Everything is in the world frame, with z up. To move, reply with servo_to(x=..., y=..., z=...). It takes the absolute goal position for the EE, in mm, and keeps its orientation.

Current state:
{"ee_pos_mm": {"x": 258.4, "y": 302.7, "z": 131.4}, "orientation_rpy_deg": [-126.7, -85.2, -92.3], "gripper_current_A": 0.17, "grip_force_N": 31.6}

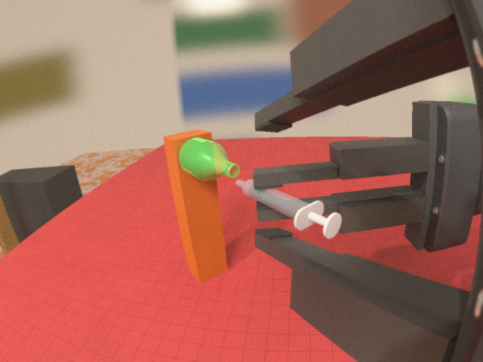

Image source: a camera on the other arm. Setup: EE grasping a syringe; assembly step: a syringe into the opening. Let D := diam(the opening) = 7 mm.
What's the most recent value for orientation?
[-126.7, -85.2, -92.3]
